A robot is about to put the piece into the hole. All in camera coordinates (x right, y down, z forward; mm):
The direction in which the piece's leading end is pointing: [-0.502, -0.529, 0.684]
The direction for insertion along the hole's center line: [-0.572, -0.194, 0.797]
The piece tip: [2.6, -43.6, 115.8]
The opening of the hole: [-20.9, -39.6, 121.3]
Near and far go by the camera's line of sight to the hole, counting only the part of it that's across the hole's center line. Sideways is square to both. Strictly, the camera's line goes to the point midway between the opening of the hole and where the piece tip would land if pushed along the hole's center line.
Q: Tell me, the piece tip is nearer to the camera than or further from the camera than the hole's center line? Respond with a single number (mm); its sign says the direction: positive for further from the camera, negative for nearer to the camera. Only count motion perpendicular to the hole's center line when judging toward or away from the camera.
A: 17
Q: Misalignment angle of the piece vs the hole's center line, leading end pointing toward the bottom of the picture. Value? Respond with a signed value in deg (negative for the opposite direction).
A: -20
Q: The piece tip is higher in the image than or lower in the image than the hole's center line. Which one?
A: Higher
